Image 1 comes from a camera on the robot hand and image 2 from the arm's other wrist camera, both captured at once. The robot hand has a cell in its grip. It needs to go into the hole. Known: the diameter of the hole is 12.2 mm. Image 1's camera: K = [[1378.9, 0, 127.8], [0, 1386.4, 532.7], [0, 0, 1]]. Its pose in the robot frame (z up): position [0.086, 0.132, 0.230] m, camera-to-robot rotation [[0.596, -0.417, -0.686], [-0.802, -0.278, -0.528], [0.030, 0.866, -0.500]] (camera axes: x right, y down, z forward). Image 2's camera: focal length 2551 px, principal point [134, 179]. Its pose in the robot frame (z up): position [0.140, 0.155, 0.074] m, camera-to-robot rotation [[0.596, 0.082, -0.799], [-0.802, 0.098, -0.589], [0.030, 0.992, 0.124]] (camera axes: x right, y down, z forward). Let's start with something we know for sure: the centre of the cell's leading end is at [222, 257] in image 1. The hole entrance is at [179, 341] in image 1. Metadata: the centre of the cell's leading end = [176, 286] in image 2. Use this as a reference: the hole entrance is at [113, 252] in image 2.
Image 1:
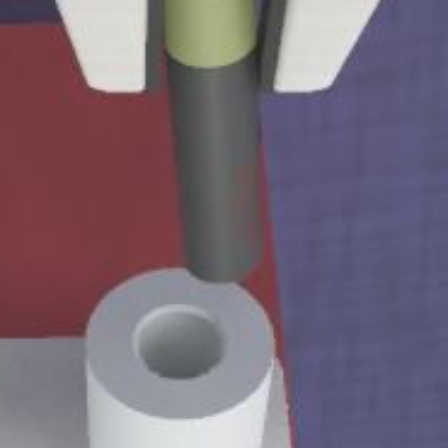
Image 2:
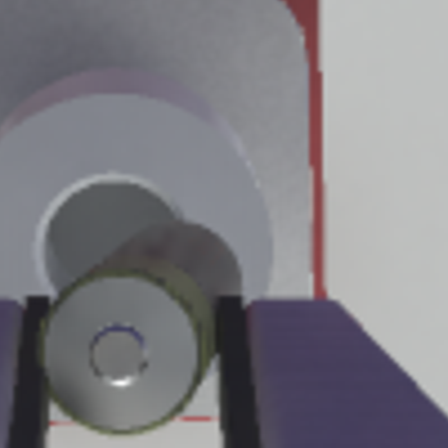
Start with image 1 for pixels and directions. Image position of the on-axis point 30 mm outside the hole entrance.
[187, 192]
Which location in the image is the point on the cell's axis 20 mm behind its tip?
[216, 137]
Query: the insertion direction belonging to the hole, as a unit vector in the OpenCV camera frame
[0.00, 0.50, 0.87]
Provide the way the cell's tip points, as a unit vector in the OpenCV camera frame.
[0.10, 0.56, 0.82]
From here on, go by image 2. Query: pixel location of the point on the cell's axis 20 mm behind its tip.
[154, 312]
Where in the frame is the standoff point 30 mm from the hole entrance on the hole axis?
[110, 314]
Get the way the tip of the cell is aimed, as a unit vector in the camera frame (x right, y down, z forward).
[0.10, -0.05, 0.99]
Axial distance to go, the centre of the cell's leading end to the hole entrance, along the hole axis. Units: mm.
17.9 mm
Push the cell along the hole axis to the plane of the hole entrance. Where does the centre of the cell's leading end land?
[173, 251]
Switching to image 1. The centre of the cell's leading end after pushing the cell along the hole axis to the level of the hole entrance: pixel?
[215, 341]
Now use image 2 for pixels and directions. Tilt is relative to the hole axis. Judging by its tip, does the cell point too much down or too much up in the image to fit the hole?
down
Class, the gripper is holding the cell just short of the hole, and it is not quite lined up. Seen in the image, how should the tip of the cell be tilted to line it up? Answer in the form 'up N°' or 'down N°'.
up 4°
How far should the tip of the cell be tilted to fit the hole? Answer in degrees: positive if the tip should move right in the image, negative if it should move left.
-5°
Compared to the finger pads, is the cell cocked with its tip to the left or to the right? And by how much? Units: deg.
5 deg right
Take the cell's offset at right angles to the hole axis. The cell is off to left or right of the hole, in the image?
Right
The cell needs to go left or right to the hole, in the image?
Left
